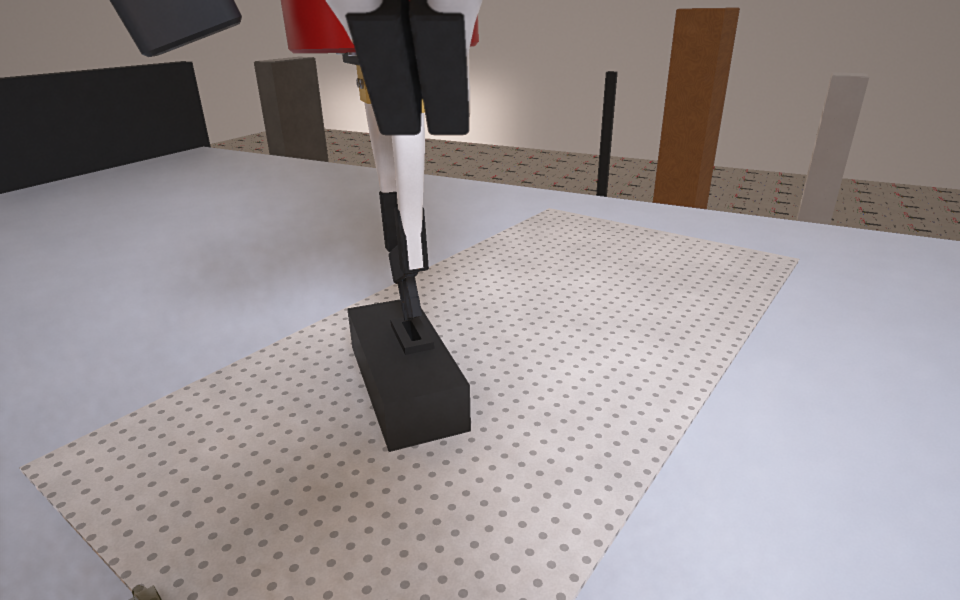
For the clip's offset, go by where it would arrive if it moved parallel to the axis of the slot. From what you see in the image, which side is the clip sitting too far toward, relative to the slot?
The right

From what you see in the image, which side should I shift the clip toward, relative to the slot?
The left

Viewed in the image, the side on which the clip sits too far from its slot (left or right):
Right

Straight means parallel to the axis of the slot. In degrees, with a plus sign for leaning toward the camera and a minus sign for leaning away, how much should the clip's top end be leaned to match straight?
+31.0°

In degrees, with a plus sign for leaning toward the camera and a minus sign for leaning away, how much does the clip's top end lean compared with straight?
-31.0°

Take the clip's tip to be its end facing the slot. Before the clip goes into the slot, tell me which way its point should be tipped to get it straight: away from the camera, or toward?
Away

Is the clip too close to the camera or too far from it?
Too far

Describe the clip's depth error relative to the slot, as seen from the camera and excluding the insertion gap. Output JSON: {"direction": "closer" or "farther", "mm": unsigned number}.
{"direction": "farther", "mm": 3.2}

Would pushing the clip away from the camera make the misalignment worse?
Yes

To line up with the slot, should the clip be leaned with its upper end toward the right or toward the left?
Its upper end should be leaned toward the right.

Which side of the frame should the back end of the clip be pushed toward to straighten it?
Right

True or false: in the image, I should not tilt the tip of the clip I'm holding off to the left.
False
